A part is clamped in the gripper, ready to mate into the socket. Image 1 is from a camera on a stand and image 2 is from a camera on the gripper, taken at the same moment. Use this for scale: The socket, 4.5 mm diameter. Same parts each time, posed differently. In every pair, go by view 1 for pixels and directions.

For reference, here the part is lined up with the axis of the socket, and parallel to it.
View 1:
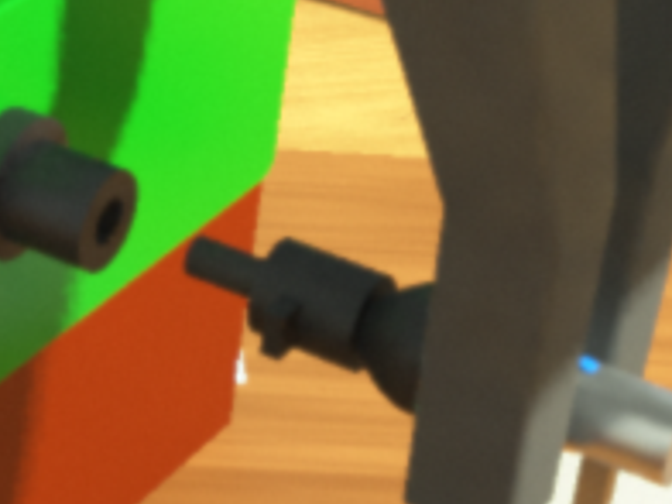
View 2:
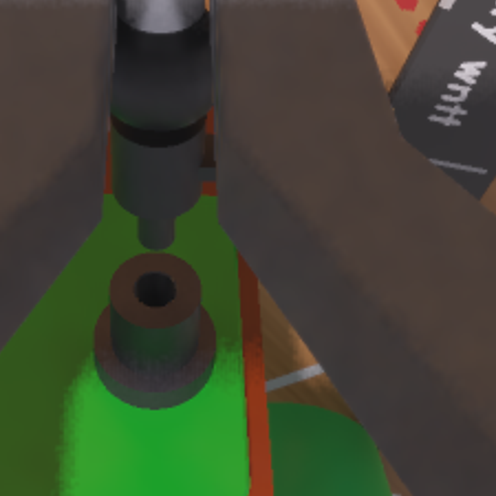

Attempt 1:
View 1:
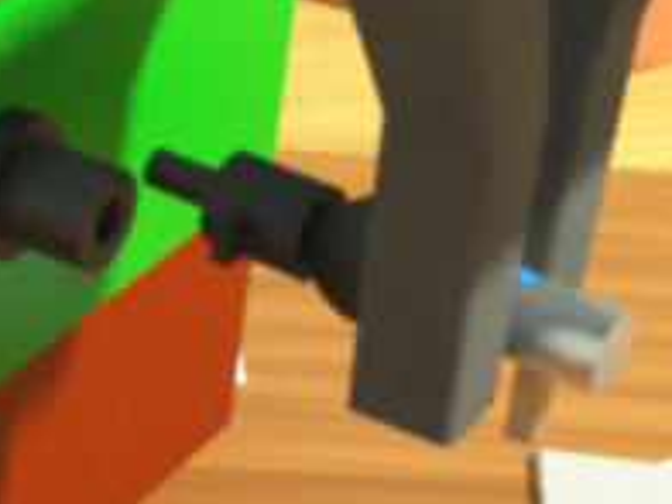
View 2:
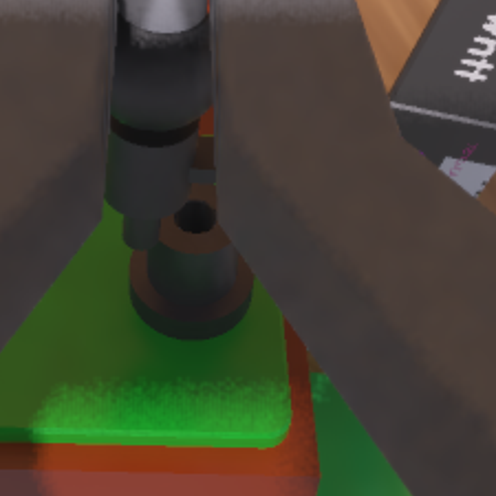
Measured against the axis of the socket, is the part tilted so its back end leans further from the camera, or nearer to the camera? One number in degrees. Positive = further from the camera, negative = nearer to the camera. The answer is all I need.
-2
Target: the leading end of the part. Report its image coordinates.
(153, 166)
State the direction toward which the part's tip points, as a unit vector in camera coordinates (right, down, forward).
[-0.77, -0.34, 0.53]

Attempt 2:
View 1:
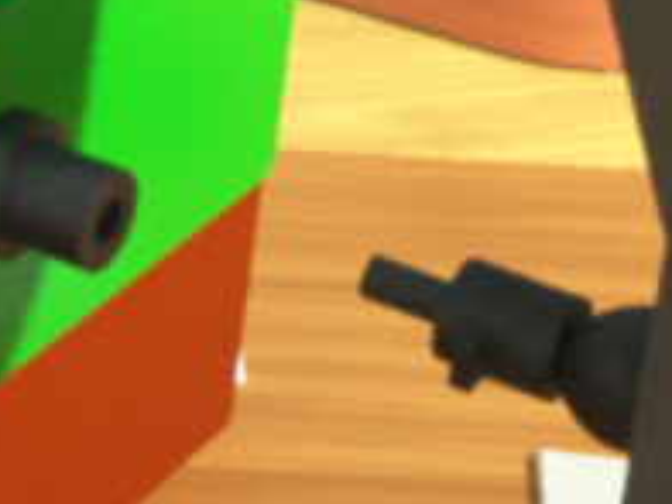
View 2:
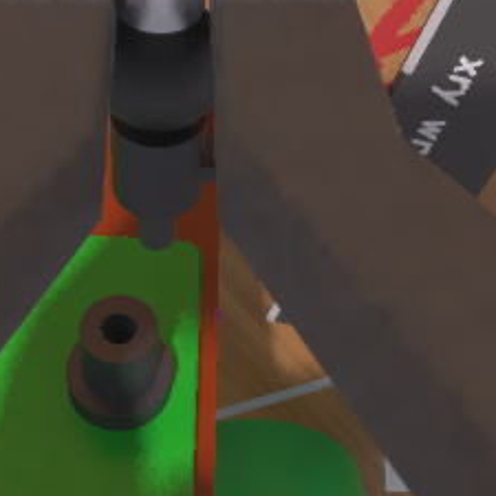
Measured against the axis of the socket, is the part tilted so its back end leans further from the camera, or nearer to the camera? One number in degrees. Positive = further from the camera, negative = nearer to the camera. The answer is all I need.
0
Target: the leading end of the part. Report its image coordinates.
(369, 275)
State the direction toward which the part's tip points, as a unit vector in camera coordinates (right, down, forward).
[-0.81, -0.32, 0.50]

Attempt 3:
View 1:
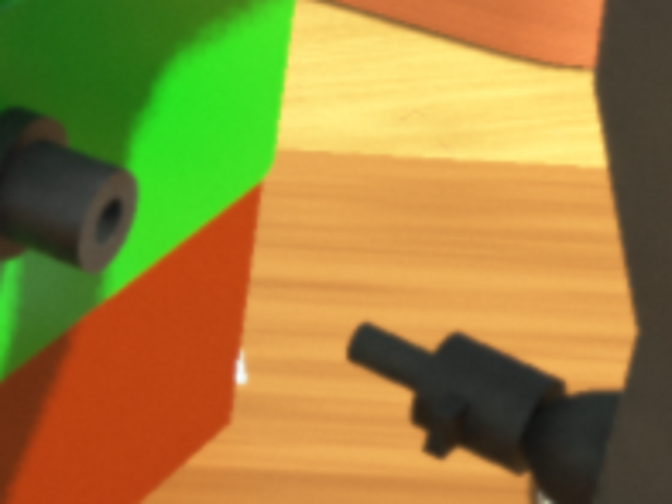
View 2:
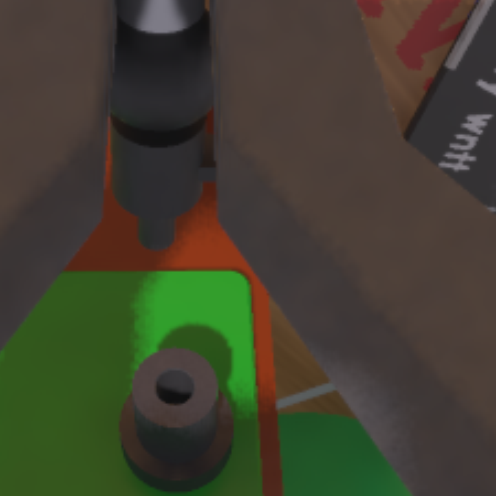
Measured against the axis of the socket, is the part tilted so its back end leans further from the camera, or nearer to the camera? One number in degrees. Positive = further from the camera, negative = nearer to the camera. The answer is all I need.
0
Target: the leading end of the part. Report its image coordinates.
(356, 340)
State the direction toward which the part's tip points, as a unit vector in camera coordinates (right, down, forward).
[-0.78, -0.38, 0.51]
